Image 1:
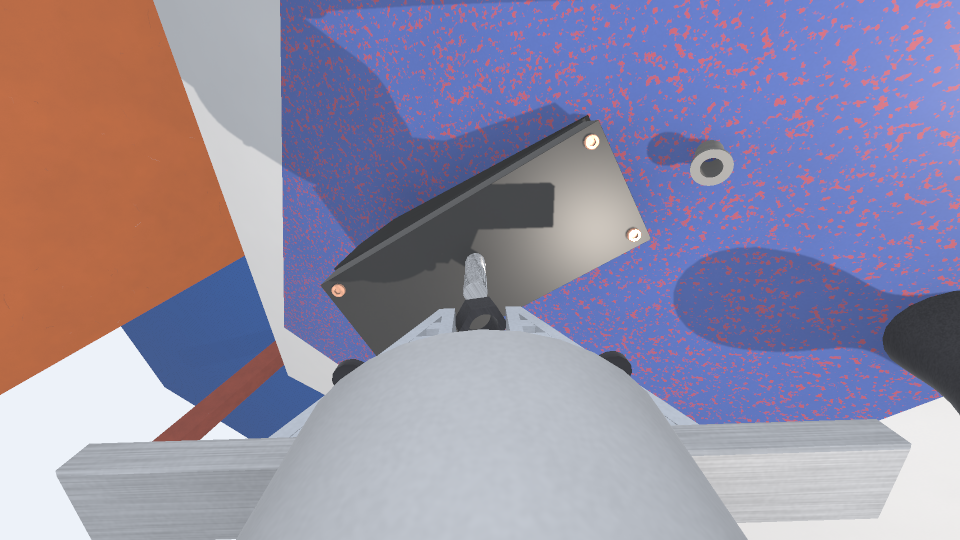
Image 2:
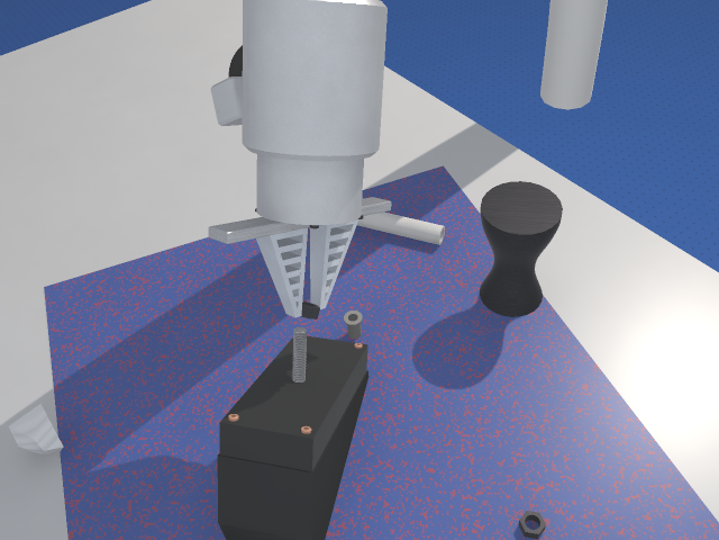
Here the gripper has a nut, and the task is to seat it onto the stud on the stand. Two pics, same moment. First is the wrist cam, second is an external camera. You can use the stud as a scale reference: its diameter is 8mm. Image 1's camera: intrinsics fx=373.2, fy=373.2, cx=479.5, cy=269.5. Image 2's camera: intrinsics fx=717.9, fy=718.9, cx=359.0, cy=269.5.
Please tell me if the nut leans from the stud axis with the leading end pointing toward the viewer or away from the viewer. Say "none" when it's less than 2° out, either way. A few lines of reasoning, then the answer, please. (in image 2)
If it were straight, the nut would be seen about 69° from end-on
It's seen about 79° from end-on
Its tail end leans 79 - 69 = 10° away from the viewer, so its leading end points toward the viewer
=> Toward

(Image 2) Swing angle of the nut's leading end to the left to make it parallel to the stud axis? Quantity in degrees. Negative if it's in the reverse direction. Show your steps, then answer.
Leading end at (305, 315)
10 mm back along its center line: (309, 299)
If it were straight, that would be at (305, 299)
The difference has a component of 4.2 px to the right
At about 1.76 px/mm, that's 4.2 / 1.76 = 2.4 mm
Its tail end leans asin(2.4 / 10) = 14° that way, so its leading end points to the left
=> -14

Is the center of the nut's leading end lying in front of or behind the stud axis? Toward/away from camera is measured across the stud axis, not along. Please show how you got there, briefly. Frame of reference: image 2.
Image 2: leading end at (305, 315), stud at (300, 329)
Image 1: leading end at (476, 316), stud at (475, 293)
Let g be the gap along the axis, d the offset away from image 2's camera, and s the offset to the right in image 2
s ≈ 2.6 mm
In image 2 it looks 8.1 mm out along the axis: 0.92 g + 0.38 d = 8.1
In image 1 it looks 7.0 mm out along the axis: 0.4 g - 0.68 d + 0.62 s = 7.0
Solving: g = 9.7 mm, d = -2.2 mm
=> In front
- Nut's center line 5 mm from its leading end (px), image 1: (482, 324)
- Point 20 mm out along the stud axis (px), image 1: (475, 322)
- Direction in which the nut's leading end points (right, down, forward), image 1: [-0.30, -0.36, 0.89]
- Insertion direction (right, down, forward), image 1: [-0.01, -0.34, 0.94]
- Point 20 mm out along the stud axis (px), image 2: (301, 297)
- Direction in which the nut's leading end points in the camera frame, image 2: [-0.27, 0.96, 0.11]
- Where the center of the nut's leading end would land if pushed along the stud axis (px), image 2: (304, 331)
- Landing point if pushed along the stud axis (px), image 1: (476, 303)
